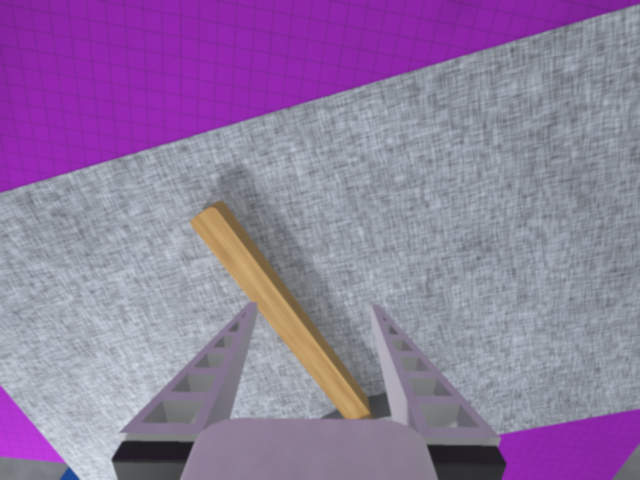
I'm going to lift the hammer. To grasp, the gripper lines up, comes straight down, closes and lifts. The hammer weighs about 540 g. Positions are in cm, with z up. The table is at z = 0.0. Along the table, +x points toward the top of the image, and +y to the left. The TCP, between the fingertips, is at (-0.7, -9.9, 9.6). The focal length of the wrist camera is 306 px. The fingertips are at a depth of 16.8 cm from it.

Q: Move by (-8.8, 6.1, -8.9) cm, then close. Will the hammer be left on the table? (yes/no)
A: yes
